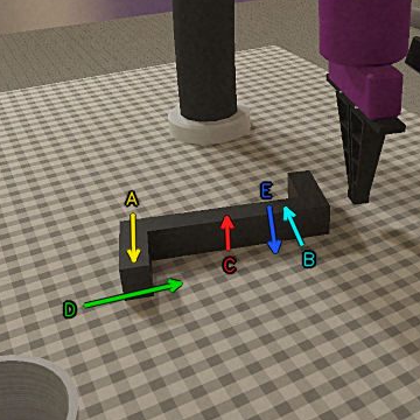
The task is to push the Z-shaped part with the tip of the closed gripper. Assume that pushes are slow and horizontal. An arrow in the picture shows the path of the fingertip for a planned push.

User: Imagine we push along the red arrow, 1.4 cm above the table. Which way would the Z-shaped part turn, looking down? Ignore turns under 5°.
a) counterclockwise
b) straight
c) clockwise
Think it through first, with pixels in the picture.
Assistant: The push goes from (228, 249) to (226, 217).
In the picture, it goes mostly up.
The center of mass is at (227, 227).
The push's line passes through the center of mass.
Pushing up, through the center of mass, slides it with almost no turn.
Answer: b
